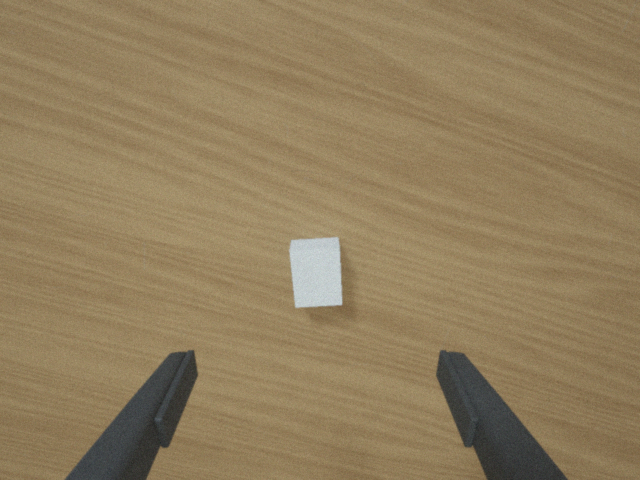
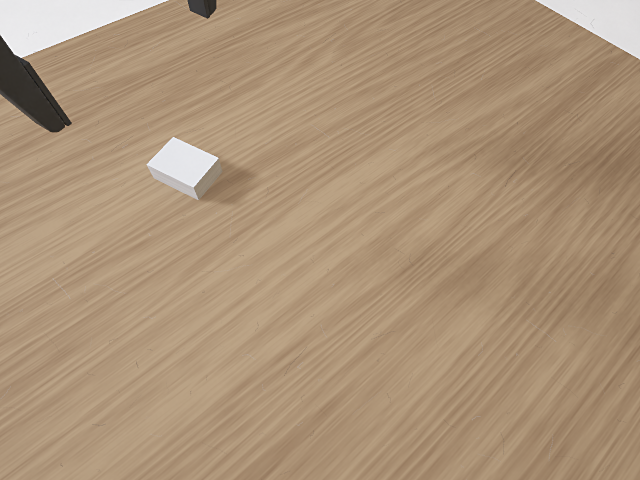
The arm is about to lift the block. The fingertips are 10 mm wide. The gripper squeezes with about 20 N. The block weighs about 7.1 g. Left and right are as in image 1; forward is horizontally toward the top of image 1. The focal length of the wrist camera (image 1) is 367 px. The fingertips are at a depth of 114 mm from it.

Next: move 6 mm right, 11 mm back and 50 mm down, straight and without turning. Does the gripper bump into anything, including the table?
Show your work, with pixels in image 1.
Path of the gripper's tip: (317, 362) to (329, 303)
Height above the table: 71 mm to 21 mm
Nothing is in the way.
Answer: No

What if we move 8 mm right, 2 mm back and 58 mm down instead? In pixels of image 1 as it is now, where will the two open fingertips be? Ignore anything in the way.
(253, 276) and (416, 276)

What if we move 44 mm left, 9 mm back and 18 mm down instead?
(94, 347) and (299, 347)

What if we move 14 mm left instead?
(153, 362) and (394, 362)

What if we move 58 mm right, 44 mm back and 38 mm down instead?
(361, 379) and (526, 379)

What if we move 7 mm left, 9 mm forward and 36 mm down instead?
(204, 279) and (395, 280)

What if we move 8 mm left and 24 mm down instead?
(194, 316) and (396, 316)

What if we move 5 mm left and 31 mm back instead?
(193, 432) and (410, 432)

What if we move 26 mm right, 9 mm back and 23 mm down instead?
(285, 338) and (483, 338)
